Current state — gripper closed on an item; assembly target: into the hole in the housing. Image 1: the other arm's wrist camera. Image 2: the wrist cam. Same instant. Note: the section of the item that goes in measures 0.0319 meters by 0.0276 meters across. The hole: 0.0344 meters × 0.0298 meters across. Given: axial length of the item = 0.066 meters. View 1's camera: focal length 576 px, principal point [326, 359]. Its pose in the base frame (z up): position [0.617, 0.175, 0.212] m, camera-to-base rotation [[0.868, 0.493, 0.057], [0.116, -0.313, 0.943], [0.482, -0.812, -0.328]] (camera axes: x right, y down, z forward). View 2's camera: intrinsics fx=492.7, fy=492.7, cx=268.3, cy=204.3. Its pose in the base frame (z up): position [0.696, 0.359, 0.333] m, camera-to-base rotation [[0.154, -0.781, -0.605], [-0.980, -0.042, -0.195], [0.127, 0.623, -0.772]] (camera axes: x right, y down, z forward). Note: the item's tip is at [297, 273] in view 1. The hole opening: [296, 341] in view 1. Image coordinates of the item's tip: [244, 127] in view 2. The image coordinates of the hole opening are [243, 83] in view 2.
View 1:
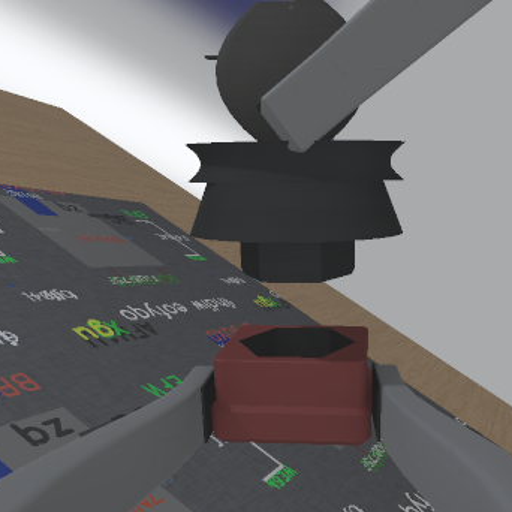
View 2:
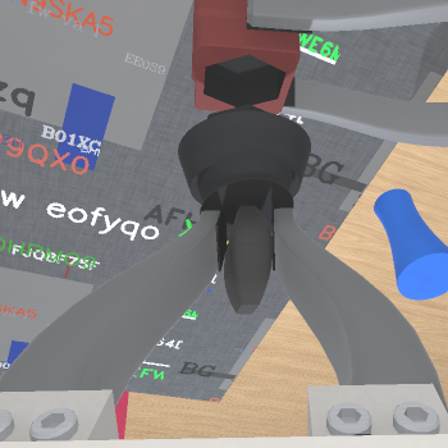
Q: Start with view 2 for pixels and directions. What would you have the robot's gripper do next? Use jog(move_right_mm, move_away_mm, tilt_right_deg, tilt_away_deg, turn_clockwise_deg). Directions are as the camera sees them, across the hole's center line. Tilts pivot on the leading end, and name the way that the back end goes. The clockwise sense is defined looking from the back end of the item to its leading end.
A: jog(0.1, 0.8, 0, 0, 0)
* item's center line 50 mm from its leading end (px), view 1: [292, 77]
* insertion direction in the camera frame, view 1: [0.01, 0.95, 0.31]
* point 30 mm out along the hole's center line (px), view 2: [244, 153]
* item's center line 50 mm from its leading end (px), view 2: [246, 259]
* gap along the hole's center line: 20 mm
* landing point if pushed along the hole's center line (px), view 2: [243, 82]
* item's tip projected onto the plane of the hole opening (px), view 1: [299, 341]
